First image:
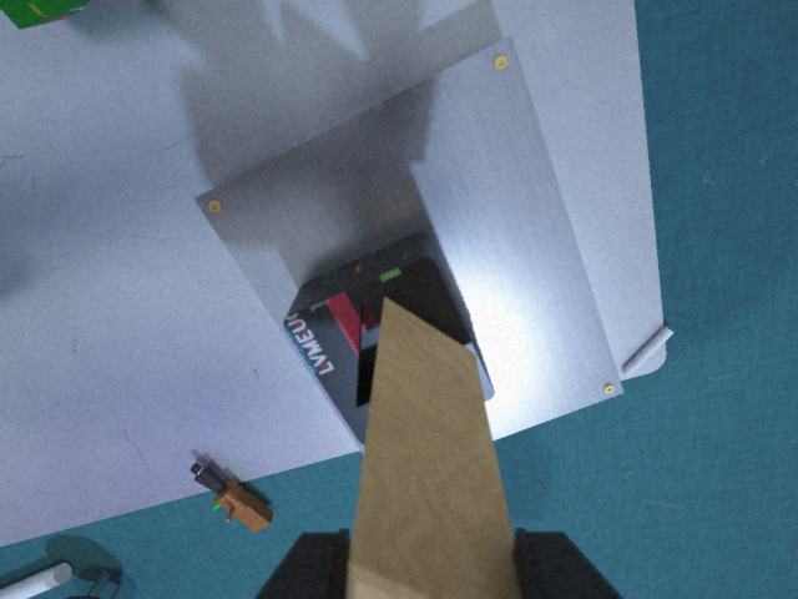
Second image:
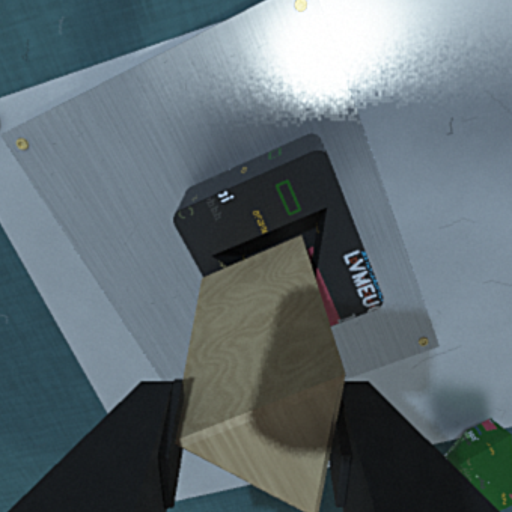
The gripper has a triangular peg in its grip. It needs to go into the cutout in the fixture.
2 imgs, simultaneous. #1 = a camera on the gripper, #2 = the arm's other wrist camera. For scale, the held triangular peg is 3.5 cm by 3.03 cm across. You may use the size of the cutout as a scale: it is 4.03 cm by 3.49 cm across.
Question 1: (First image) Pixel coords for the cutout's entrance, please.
[393, 360]
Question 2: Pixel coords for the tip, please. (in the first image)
[412, 345]
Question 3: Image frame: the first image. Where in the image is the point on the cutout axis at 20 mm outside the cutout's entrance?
[393, 398]
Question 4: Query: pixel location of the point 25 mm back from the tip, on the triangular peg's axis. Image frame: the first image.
[411, 397]
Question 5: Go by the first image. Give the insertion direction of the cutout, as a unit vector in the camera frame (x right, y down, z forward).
[-0.02, -0.41, 0.91]
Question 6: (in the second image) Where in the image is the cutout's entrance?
[282, 262]
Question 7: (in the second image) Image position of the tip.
[263, 282]
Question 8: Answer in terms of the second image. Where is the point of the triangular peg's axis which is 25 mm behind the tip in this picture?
[266, 315]
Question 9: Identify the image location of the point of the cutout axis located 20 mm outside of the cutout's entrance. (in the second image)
[283, 290]
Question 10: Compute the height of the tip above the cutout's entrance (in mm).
1.4 mm
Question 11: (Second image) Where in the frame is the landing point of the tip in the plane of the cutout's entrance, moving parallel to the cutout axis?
[263, 280]
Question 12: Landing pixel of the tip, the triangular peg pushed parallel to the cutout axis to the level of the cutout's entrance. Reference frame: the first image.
[412, 343]
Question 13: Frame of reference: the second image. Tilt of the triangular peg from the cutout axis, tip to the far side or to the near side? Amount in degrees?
far side, 3 degrees
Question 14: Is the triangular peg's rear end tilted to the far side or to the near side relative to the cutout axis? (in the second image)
near side
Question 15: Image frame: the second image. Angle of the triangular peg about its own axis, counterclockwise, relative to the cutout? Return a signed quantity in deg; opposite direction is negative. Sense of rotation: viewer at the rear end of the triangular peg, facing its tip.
0
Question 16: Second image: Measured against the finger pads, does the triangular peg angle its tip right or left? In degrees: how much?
left, 1 degree
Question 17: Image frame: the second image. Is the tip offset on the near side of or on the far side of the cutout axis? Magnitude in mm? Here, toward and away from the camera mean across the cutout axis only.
far side, 6.2 mm
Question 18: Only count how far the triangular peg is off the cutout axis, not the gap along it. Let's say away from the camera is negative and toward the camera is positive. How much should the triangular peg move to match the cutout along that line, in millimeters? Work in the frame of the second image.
+6.2 mm
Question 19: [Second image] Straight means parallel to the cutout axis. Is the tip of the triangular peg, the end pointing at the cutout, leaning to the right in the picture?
No
